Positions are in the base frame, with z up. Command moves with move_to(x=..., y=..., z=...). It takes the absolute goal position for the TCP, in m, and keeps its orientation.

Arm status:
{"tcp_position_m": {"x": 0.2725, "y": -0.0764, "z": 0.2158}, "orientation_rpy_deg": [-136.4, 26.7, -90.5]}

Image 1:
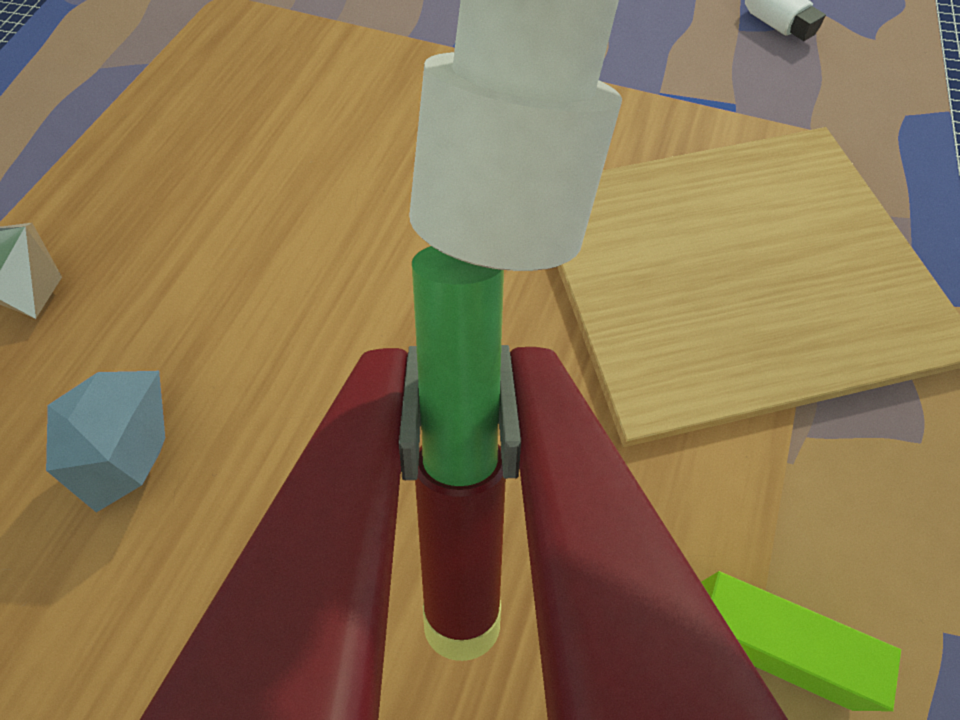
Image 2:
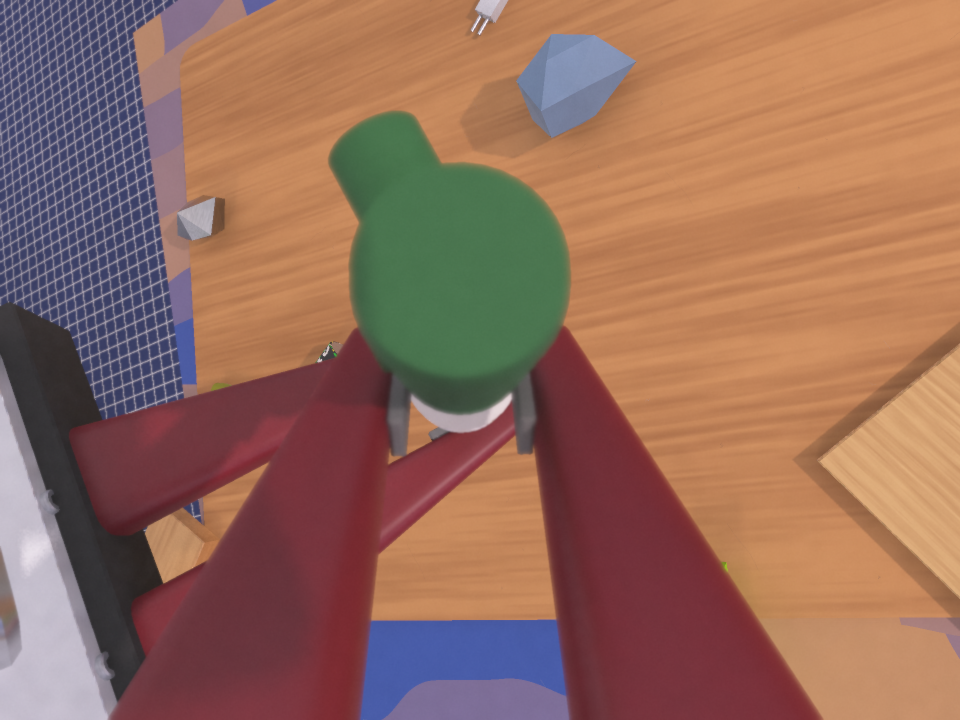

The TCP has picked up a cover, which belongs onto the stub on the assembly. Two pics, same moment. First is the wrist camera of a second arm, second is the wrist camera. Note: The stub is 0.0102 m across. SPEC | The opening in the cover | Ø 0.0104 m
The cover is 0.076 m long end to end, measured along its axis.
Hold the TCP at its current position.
move_to(x=0.2725, y=-0.0764, z=0.2158)
